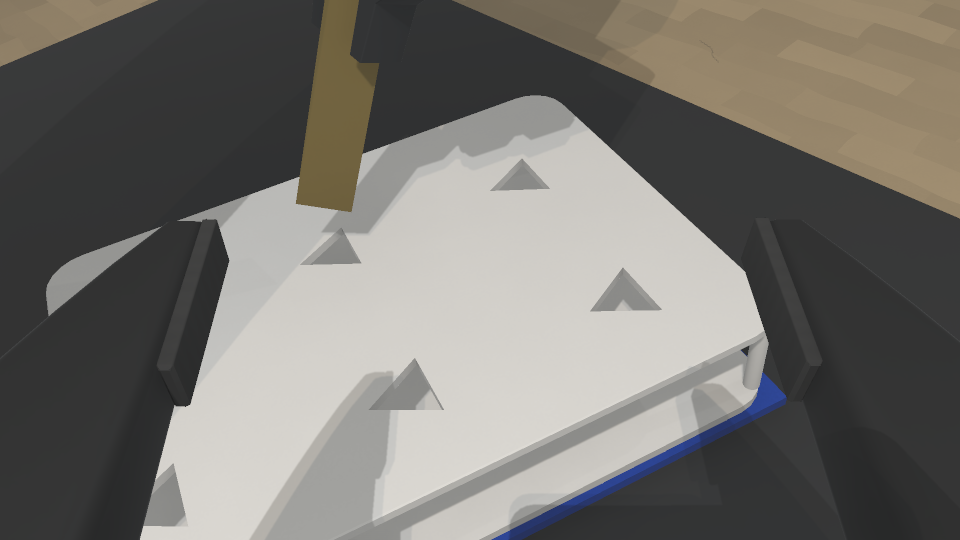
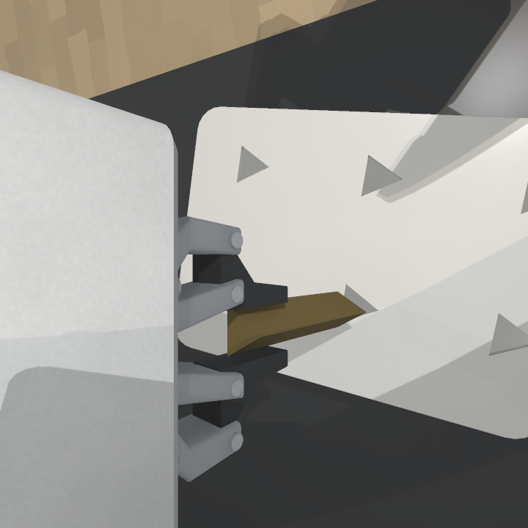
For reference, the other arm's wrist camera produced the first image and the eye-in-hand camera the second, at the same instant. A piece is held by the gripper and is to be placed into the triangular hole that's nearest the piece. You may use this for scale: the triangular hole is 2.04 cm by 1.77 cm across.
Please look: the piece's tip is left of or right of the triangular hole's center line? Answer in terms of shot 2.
Left

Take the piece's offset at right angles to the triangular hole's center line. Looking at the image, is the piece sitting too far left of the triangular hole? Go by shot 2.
Yes

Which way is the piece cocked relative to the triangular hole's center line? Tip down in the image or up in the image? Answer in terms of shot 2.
Down

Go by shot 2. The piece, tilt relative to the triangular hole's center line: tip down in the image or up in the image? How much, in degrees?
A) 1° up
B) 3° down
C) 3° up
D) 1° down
B

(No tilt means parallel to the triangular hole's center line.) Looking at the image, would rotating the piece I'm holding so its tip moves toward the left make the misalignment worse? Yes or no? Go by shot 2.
No

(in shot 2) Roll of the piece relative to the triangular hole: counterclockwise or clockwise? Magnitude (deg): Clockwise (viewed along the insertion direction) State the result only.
11° counterclockwise

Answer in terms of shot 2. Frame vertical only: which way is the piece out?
Toward the top

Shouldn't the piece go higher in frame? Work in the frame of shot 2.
No

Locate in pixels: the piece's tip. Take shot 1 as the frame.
(324, 200)

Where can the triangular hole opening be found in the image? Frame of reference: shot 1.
(334, 251)

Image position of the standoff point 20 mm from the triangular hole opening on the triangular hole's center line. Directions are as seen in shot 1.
(319, 204)

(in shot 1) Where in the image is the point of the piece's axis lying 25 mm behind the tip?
(336, 125)

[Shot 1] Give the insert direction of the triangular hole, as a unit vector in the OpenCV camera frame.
[0.10, 0.71, 0.69]

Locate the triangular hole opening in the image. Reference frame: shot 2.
(354, 305)

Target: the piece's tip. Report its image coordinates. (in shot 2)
(346, 310)

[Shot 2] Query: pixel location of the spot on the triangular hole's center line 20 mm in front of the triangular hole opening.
(350, 313)

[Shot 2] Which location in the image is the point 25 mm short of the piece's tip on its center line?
(316, 316)

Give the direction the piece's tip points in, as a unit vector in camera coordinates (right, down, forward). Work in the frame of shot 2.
[0.67, 0.00, 0.74]

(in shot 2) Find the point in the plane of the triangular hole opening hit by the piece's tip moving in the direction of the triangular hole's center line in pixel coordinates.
(351, 302)

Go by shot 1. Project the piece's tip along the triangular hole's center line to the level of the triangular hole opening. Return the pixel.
(340, 252)
